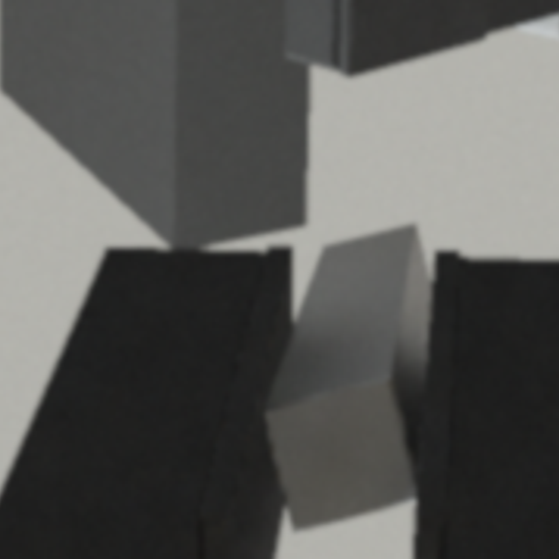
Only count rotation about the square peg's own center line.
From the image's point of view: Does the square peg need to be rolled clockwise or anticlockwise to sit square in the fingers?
Clockwise

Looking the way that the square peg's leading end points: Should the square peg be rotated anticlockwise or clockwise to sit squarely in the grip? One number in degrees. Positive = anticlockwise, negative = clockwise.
-16

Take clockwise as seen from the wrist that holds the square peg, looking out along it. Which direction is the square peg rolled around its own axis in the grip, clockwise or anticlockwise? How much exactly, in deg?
16 degrees anticlockwise

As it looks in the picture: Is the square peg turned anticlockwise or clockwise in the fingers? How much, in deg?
16 degrees anticlockwise
